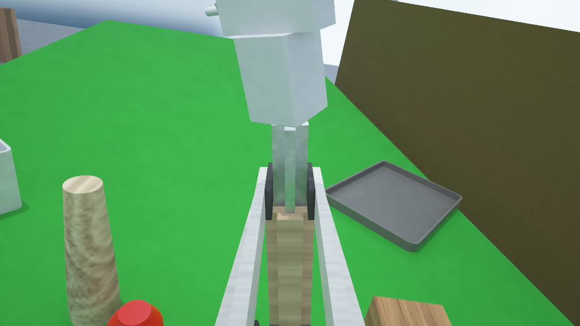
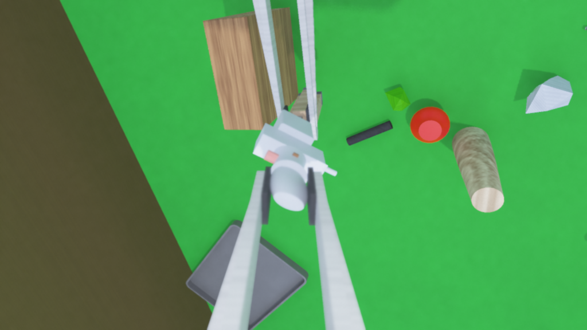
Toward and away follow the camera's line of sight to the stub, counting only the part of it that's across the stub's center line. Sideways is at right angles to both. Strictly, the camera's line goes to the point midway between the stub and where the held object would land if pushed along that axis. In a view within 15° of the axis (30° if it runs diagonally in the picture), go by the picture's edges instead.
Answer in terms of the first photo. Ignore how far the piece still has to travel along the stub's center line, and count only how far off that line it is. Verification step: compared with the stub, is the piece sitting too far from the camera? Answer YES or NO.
NO

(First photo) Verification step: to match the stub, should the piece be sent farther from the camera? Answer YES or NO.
YES

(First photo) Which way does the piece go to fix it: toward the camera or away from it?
Away from the camera, 9 mm.

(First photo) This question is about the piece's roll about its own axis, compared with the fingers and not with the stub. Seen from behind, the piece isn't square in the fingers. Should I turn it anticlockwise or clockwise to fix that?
anticlockwise

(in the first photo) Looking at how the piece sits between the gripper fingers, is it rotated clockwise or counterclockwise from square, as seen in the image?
Clockwise

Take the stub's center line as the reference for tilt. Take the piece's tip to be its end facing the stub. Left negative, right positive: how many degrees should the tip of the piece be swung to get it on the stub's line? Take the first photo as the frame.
-8°

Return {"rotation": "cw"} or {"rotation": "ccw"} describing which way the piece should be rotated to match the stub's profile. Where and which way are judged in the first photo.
{"rotation": "ccw"}

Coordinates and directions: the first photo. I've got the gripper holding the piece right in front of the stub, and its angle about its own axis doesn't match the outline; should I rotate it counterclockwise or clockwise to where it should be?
Rotate it 34° counterclockwise.

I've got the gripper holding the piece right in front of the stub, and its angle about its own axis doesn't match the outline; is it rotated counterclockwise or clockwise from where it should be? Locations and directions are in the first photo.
It's rotated 34° clockwise from where it should be.
